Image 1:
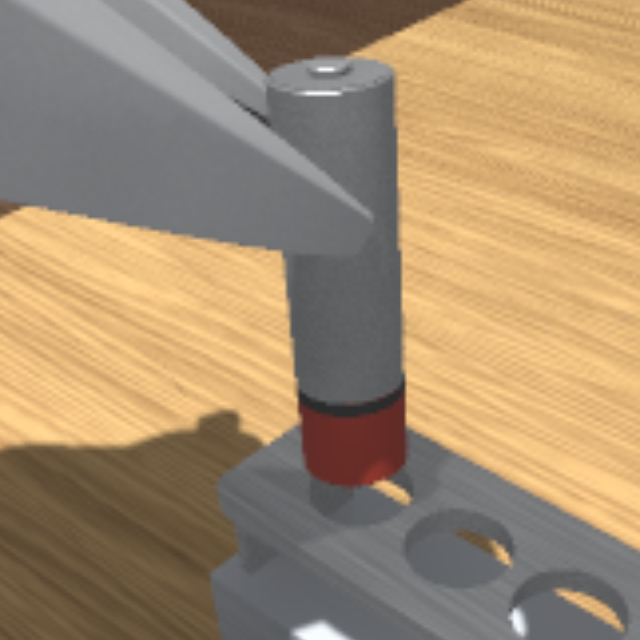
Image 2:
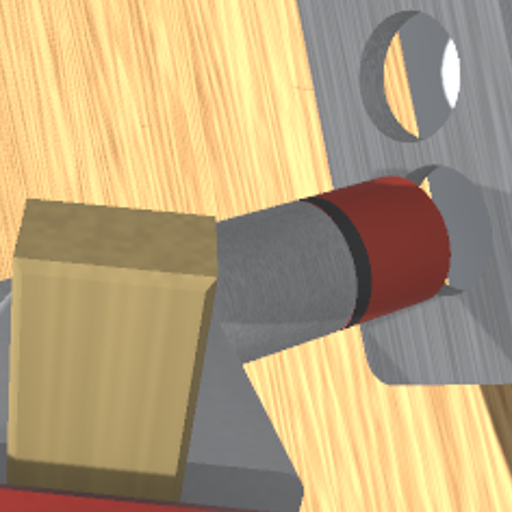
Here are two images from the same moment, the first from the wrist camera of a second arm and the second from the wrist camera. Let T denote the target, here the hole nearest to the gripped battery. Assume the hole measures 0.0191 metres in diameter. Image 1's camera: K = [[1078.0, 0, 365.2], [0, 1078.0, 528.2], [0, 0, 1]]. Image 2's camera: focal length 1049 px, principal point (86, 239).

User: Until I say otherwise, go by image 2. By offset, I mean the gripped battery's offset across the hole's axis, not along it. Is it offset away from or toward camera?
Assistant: Toward

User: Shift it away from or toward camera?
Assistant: Away

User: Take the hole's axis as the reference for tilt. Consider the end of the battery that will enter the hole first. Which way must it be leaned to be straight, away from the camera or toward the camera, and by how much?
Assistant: Away from the camera, 4°

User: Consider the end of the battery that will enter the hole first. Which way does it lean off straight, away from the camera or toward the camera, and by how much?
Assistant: Toward the camera, 4°

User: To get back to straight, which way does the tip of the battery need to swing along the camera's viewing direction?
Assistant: Away from the camera

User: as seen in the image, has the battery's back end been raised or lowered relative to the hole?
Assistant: it's been lowered.
